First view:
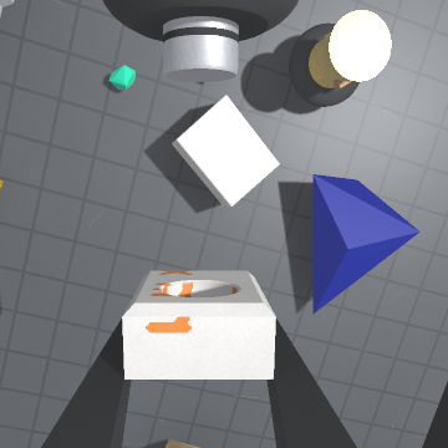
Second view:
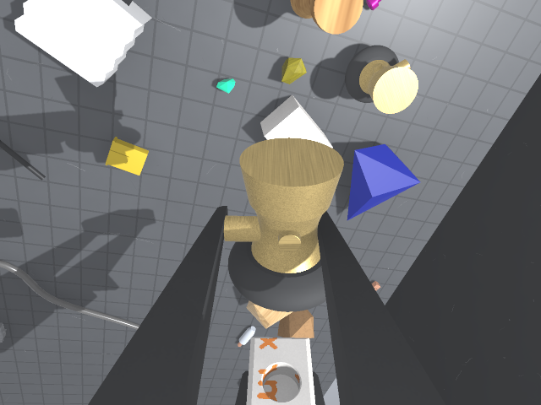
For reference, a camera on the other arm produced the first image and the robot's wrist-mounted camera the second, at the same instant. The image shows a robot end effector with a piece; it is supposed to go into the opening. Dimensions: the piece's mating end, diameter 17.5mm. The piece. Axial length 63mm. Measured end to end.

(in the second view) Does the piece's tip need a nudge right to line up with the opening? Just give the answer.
yes
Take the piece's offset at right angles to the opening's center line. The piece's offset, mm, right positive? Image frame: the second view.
-1 mm
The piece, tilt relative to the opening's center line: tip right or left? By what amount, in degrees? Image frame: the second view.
0°
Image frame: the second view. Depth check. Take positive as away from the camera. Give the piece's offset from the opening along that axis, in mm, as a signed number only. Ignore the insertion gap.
+13
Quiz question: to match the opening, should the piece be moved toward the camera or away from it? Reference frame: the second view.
Toward it
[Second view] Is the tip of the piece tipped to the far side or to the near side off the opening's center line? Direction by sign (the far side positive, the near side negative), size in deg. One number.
0
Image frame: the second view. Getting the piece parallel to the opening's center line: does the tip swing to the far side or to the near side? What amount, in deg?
0°
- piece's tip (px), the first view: (200,75)
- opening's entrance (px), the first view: (200,288)
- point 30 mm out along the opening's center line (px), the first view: (200,155)
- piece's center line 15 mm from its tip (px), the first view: (200,5)
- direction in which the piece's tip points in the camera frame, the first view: [0.00, 0.97, 0.24]
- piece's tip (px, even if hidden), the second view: (284,291)
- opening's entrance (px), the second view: (281,381)
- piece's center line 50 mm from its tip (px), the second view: (289,192)
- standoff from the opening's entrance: 48 mm
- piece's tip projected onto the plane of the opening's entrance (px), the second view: (281,356)
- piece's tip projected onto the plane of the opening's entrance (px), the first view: (200,277)
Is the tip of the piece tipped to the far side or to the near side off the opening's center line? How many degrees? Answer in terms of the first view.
0°
